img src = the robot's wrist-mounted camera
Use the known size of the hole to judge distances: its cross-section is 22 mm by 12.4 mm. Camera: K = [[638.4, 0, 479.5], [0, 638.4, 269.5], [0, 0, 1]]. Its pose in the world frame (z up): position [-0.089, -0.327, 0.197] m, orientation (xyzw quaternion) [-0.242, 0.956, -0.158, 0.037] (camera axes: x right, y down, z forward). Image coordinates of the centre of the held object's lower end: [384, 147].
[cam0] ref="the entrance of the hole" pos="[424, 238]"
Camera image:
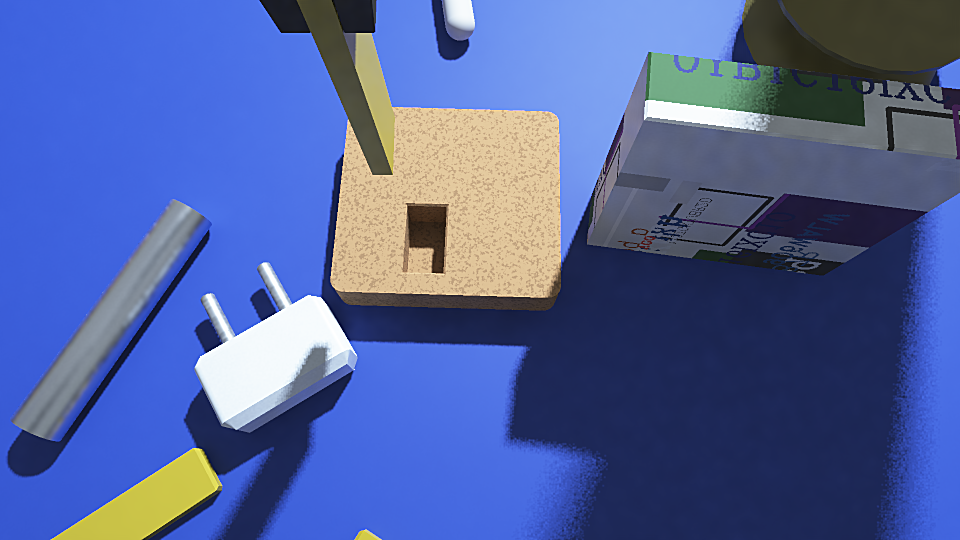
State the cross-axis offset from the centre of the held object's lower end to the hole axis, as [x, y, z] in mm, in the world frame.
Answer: [-5.6, -1.0, 0.0]

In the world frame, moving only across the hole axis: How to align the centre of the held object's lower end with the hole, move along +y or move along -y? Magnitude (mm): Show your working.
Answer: Move right ≈ 4.8 mm, along [-0.74, -0.68, 0.00]
Move to the far side ≈ -3.0 mm, along [0.68, -0.74, 0.00]
y: 4.8 × -0.68 + -3.0 × -0.74 = -1.0 mm
Answer: -y, 1.0 mm

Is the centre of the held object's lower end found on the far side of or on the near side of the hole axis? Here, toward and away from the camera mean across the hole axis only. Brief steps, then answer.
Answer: Leading end at [384, 147], hole at [424, 238]
Gap along the axis ≈ 52.4 mm
Pushed straight in, it lands at [407, 232]
Its miss has a component of 9.1 px to the far side
Scale that way ≈ 3.01 px/mm
Offset = 9.1 / 3.01 = 3.0 mm
Answer: Far side

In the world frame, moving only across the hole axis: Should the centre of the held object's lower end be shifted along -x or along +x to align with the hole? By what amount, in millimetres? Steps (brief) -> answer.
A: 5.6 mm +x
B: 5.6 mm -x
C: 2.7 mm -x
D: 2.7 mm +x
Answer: Move right ≈ 4.8 mm, along [-0.74, -0.68, 0.00]
Move to the far side ≈ -3.0 mm, along [0.68, -0.74, 0.00]
x: 4.8 × -0.74 + -3.0 × 0.68 = -5.6 mm
Answer: B

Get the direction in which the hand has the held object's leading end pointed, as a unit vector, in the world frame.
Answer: [0.04, -0.08, -1.00]

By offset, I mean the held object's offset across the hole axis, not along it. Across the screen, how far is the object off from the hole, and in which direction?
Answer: 4.8 mm to the left

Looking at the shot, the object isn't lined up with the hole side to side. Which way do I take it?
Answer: Right

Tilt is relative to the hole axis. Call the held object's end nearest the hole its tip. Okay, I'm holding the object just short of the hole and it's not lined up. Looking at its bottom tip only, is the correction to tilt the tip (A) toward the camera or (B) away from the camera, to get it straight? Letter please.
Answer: A

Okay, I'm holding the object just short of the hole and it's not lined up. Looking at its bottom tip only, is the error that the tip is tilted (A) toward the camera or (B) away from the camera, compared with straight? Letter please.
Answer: B

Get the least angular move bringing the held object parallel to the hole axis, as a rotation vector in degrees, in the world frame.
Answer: [5, 2, 0]

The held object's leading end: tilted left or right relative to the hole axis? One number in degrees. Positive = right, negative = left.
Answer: 2

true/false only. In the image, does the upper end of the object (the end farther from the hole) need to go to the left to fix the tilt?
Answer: false
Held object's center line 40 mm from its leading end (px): [350, 48]
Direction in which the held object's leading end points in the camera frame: [0.00, 0.23, 0.97]
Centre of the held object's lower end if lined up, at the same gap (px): [407, 154]
